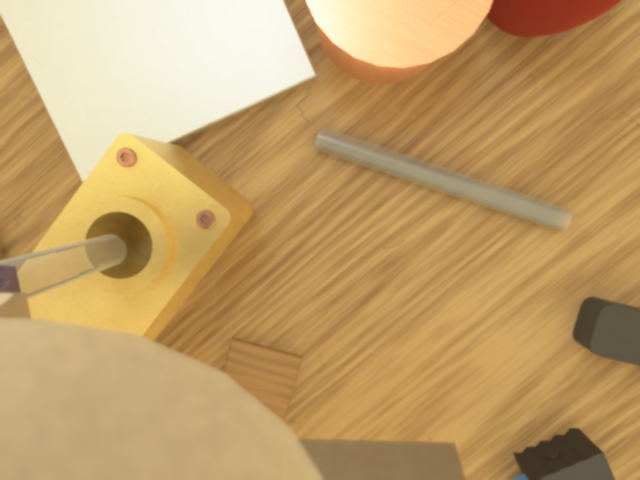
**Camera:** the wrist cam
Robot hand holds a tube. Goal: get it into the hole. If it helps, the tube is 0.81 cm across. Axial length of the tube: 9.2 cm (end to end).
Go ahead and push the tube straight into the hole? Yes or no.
Yes. It's lined up and straight, so push it straight in.
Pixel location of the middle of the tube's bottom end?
(111, 249)
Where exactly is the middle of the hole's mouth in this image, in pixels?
(118, 245)
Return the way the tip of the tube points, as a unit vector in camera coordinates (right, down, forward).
[0.01, -0.11, 0.99]
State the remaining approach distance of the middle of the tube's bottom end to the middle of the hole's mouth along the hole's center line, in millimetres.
2 mm
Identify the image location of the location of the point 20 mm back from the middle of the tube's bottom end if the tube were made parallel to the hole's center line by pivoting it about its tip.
(75, 261)
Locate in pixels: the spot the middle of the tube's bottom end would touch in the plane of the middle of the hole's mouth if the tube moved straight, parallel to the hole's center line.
(114, 248)
